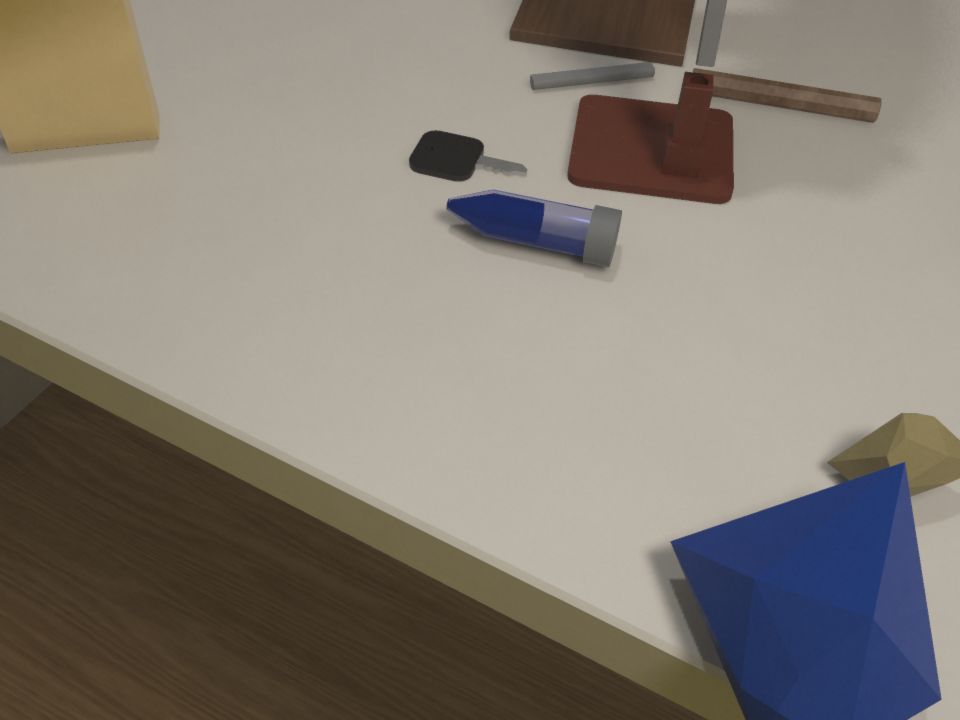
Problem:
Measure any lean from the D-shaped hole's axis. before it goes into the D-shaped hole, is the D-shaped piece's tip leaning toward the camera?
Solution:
yes
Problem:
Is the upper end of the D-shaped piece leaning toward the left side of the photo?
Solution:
Yes
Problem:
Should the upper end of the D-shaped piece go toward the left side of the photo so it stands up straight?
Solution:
No
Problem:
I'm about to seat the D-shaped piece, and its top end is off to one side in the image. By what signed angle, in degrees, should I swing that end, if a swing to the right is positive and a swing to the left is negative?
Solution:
2°
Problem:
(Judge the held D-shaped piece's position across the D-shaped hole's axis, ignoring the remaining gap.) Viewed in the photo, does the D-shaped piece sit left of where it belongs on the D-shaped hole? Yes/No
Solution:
No
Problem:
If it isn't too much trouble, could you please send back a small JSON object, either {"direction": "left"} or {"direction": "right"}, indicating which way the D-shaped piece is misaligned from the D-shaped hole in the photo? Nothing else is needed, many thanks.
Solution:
{"direction": "right"}
